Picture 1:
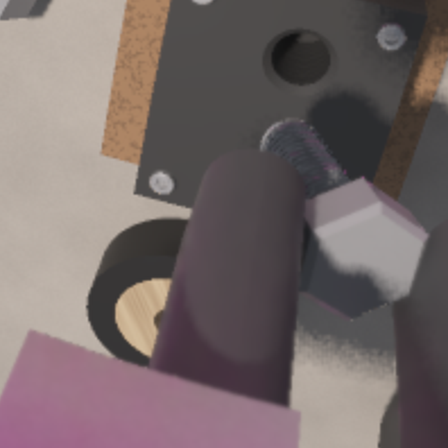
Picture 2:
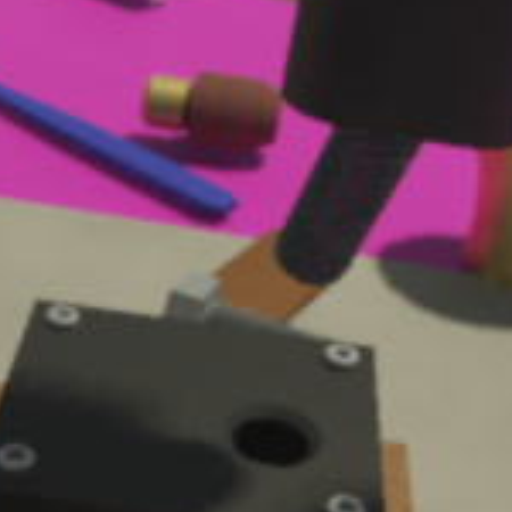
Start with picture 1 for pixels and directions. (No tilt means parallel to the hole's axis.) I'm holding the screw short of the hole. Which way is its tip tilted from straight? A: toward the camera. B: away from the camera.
B

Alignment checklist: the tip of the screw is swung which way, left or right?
left

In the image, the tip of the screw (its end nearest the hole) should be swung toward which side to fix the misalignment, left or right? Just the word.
right

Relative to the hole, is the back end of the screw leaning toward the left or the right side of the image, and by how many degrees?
Toward the right side, 17 degrees
